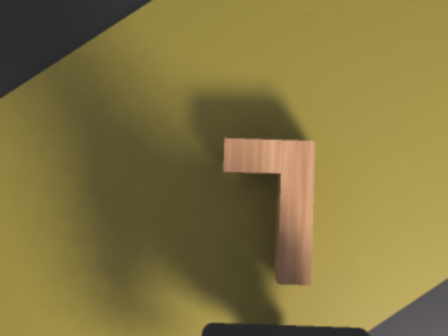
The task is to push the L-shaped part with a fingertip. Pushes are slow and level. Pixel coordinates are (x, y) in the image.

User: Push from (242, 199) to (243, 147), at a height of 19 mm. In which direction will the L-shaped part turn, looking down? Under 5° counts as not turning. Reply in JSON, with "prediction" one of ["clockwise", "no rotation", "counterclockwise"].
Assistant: {"prediction": "clockwise"}
